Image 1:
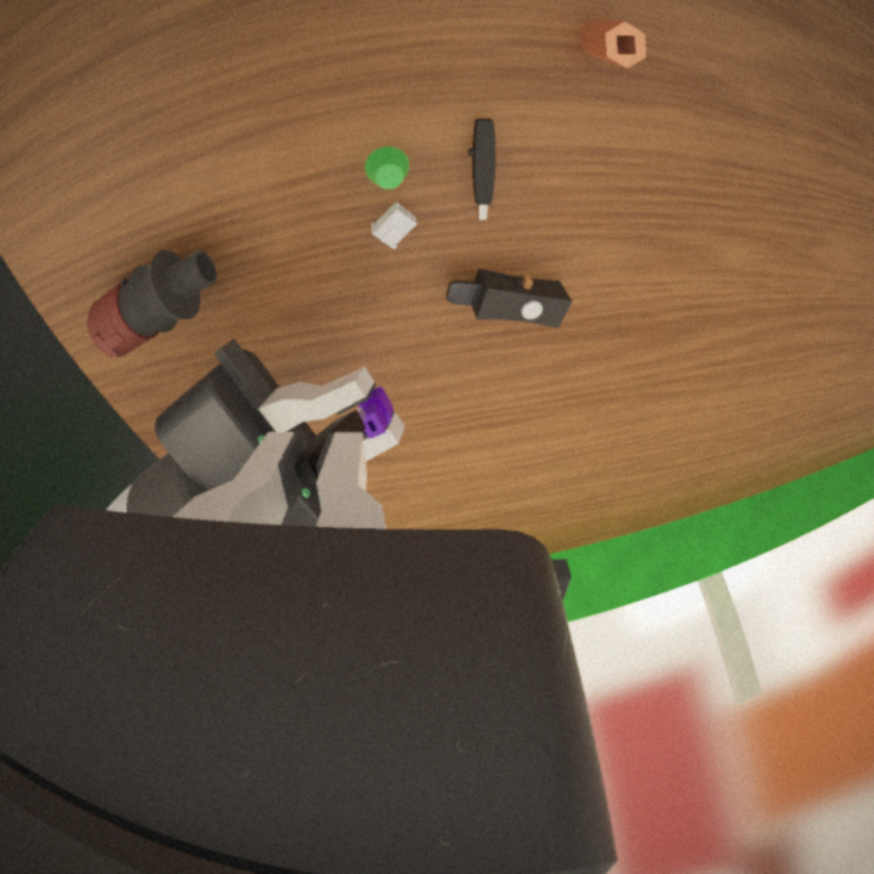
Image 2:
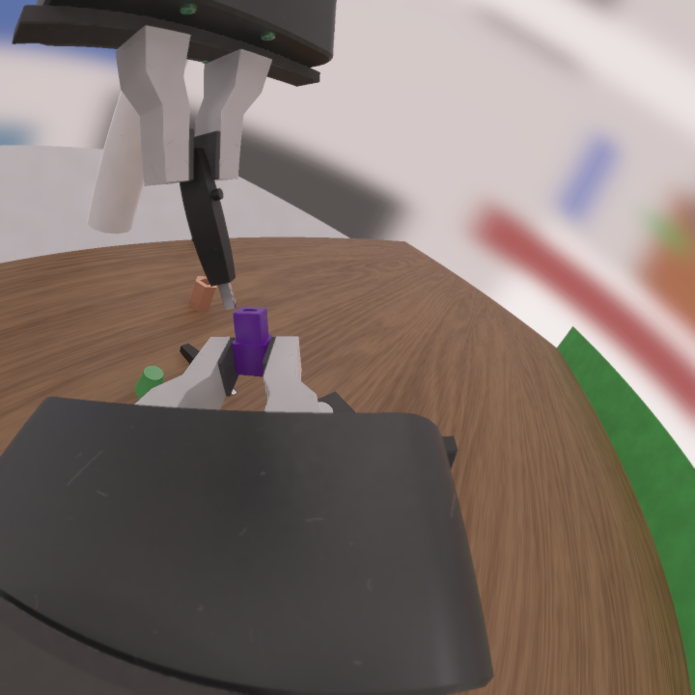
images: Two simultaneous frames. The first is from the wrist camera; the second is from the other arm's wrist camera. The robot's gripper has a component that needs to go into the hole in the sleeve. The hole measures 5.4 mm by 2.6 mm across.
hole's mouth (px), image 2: (249, 310)
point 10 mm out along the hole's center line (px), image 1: (369, 437)
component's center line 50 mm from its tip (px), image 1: (317, 463)
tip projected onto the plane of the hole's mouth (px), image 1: (363, 412)
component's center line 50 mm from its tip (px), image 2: (195, 174)
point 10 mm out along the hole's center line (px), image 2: (247, 283)
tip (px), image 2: (231, 308)
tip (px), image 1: (363, 412)

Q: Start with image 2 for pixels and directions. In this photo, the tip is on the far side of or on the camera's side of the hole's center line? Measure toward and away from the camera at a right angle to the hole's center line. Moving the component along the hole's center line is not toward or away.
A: far side
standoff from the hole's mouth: 0.5 mm
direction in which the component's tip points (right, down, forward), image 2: [0.17, 0.87, 0.45]
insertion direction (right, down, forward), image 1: [-0.02, -0.48, 0.87]

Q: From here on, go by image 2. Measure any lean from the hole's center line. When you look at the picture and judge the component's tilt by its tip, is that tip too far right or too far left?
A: The tip is too far right.

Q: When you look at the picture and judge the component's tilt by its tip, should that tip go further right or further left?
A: The tip should go further left.
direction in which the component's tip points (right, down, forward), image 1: [0.13, -0.36, 0.92]

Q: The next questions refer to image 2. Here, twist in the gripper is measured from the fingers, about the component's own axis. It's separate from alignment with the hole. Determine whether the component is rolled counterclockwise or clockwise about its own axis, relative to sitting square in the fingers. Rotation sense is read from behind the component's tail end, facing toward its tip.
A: counterclockwise

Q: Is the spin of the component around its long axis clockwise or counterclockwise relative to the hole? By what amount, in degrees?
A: Unclear from this view: somewhere between 2 degrees clockwise and 26 degrees counterclockwise. A closer look or another angle would help.
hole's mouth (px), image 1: (372, 426)
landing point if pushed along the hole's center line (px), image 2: (231, 309)

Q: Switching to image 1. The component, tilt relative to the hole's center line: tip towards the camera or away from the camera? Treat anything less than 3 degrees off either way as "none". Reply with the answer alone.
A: away
